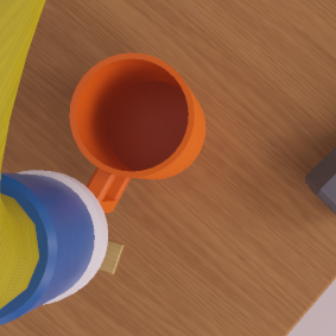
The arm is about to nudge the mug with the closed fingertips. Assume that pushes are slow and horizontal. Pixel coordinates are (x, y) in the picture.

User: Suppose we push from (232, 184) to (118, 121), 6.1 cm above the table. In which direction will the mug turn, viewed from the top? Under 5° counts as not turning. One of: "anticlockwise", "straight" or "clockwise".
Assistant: straight
